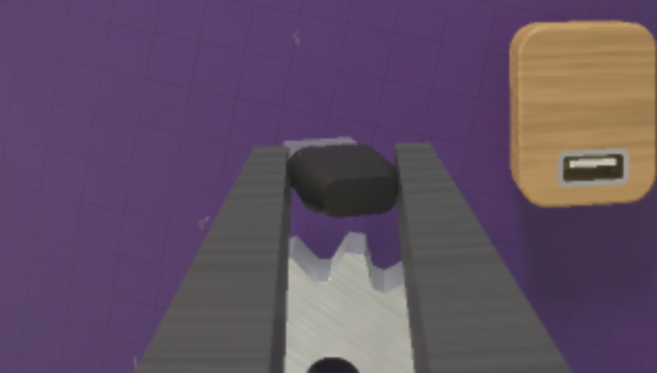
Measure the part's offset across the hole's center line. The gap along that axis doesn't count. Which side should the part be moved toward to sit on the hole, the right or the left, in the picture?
right

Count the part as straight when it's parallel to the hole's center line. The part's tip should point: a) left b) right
b

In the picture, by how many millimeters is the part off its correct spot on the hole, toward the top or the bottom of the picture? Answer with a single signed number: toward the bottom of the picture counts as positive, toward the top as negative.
-8.2 mm

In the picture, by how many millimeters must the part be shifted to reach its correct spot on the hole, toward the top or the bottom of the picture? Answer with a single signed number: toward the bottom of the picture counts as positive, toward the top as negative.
+8.2 mm

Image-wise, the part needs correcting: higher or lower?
Lower

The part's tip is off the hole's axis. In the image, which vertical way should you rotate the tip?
Down
